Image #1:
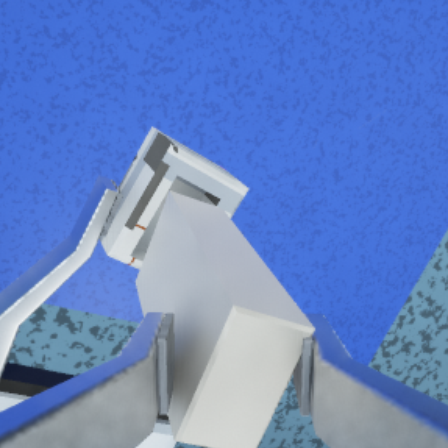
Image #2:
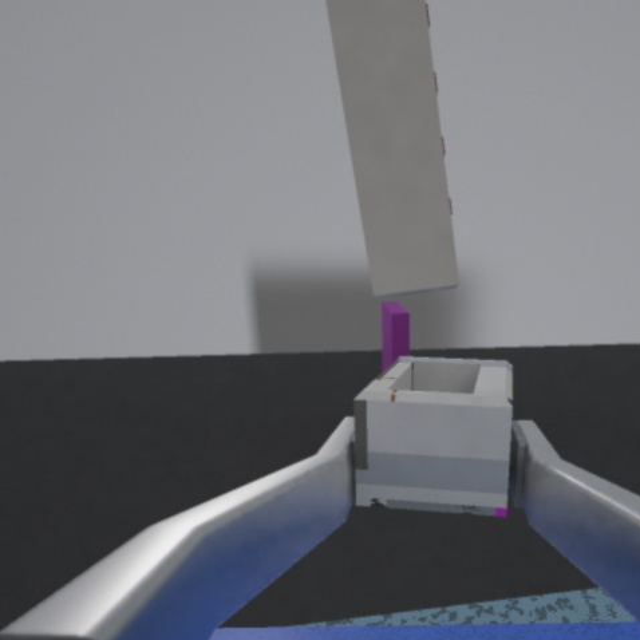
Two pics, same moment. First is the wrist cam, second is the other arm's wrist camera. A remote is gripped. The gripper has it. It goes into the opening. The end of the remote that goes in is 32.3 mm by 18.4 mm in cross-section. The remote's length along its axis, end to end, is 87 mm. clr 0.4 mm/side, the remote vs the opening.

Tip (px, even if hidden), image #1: (178, 244)
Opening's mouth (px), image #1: (175, 227)
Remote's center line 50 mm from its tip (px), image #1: (208, 310)
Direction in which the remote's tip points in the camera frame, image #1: [-0.21, -0.41, 0.89]
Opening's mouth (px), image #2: (439, 375)
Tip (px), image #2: (416, 289)
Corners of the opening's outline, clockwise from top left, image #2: (413, 361), (481, 364), (473, 393), (387, 389)
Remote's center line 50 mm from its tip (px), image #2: (383, 56)
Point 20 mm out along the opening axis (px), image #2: (441, 294)
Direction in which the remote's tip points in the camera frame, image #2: [0.13, 0.96, 0.26]
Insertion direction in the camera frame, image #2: [-0.02, 0.96, 0.27]
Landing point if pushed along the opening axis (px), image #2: (416, 375)
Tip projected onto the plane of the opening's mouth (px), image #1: (161, 222)
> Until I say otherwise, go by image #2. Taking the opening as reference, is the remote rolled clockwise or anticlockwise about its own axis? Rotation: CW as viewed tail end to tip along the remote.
Anticlockwise
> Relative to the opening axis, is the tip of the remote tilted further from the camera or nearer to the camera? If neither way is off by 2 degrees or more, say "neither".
neither
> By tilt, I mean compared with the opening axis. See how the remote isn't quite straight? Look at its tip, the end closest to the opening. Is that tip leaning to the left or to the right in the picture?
Right
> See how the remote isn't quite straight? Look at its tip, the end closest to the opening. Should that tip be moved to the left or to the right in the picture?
Left
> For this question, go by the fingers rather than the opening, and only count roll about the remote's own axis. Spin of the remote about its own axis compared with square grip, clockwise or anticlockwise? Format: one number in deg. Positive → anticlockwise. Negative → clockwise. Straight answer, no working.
-23
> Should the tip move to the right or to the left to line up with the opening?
Right
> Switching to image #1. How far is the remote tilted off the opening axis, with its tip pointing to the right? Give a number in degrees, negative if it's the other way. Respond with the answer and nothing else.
8
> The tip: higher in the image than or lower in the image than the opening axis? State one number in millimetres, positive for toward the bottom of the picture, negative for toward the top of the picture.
-3
